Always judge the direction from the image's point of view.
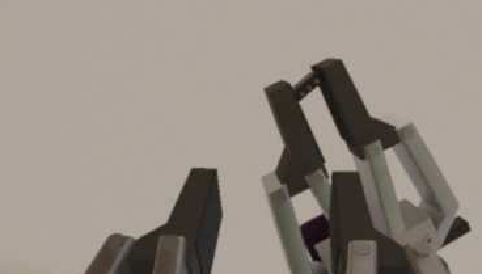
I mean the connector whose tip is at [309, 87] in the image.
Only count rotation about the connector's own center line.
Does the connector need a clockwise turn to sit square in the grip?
Yes
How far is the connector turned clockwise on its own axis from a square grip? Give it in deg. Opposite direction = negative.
-16
